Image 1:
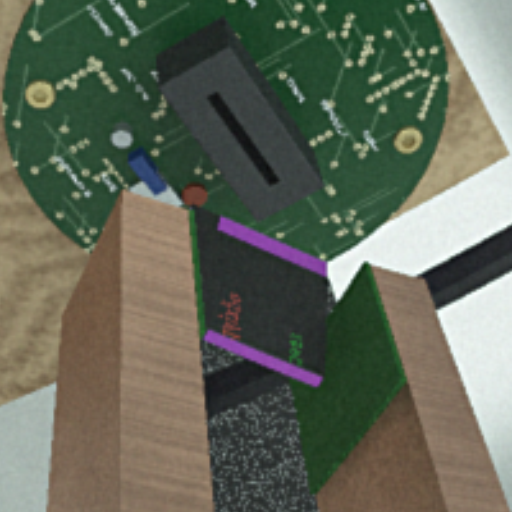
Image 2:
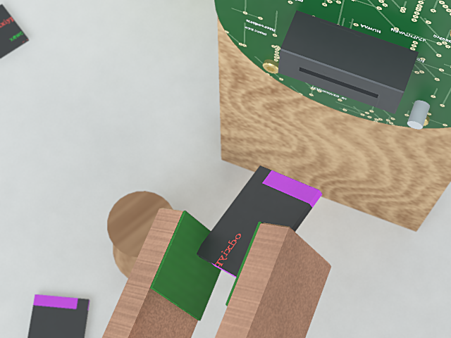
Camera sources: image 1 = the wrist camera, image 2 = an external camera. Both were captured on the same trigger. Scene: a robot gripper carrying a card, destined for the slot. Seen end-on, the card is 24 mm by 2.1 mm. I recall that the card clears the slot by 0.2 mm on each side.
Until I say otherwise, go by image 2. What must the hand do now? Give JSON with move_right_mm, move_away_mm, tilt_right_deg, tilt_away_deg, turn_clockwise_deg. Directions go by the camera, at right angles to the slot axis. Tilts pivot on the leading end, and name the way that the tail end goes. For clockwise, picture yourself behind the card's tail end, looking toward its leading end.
{"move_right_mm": 2.7, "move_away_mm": 0.3, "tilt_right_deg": 14, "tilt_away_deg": -4, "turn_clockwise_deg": 35}
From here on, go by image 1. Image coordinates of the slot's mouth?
(244, 140)
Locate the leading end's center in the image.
(257, 238)
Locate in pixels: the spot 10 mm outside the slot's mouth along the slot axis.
(249, 169)
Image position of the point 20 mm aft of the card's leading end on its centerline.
(247, 302)
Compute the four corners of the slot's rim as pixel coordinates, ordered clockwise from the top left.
(206, 97), (217, 91), (280, 181), (270, 187)
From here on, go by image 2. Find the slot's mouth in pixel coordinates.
(338, 82)
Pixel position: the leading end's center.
(290, 179)
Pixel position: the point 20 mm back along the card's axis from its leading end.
(249, 235)
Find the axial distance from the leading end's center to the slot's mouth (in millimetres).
33.4 mm
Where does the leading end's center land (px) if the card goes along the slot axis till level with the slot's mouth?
(330, 78)
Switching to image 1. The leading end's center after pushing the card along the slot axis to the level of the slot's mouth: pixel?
(239, 129)
